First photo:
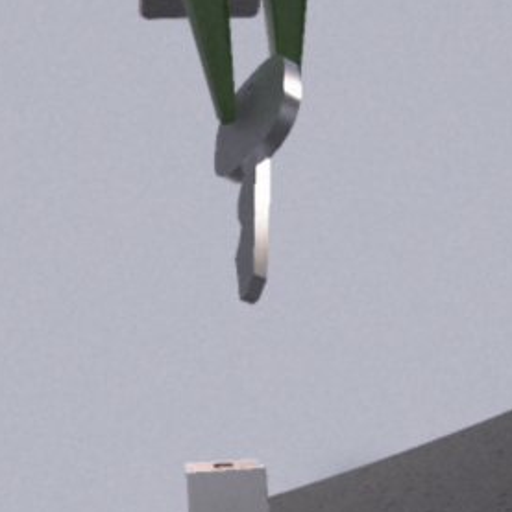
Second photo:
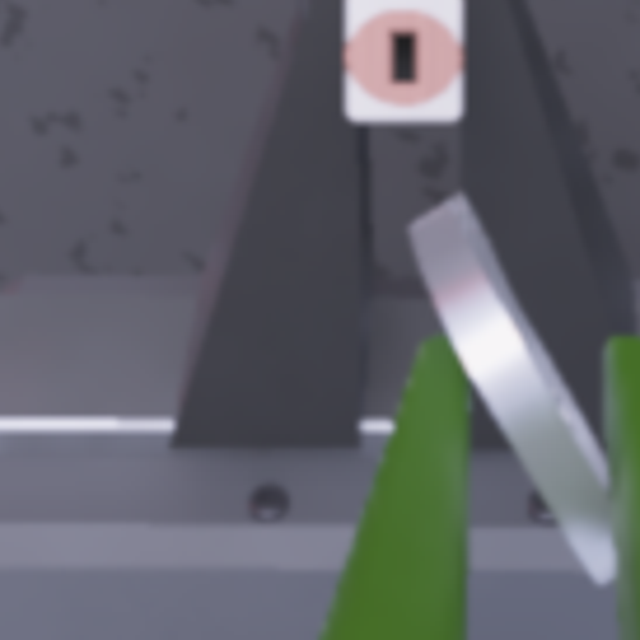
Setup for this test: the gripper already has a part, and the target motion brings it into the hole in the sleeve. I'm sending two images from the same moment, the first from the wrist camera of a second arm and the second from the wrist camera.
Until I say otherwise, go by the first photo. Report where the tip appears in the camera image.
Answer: [249, 300]

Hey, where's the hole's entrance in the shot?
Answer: [223, 465]

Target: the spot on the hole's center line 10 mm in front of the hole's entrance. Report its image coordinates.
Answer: [219, 402]

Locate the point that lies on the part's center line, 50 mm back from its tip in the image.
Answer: [255, 98]

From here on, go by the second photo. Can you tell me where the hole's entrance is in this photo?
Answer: [403, 58]

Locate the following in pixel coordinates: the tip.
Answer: [454, 209]

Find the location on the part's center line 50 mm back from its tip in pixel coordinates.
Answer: [538, 420]

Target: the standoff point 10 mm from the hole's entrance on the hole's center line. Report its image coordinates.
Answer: [399, 111]

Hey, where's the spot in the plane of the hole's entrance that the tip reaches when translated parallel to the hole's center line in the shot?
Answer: [458, 55]

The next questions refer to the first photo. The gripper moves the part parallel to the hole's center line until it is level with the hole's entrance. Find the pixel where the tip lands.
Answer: [259, 462]

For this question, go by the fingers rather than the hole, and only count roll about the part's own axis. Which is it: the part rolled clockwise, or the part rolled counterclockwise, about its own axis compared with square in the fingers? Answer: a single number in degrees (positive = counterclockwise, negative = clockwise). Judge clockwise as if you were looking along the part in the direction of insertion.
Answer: +30.2

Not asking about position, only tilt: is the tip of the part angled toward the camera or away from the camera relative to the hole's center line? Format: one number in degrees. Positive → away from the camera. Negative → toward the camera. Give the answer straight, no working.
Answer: -21.0

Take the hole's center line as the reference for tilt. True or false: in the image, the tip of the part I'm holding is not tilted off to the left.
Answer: False

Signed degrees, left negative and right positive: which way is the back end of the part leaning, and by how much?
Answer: +5.7°

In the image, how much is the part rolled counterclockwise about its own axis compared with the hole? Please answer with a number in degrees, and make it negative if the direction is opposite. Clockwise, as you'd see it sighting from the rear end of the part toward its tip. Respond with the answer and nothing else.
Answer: +28.9

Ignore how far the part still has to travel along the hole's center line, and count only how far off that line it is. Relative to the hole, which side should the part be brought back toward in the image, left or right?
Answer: Left

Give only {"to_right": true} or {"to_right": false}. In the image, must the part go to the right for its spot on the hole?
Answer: {"to_right": false}

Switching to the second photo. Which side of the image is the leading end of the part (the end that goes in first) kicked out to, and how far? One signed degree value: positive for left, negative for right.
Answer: 6.6°

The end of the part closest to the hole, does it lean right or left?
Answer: It leans left.
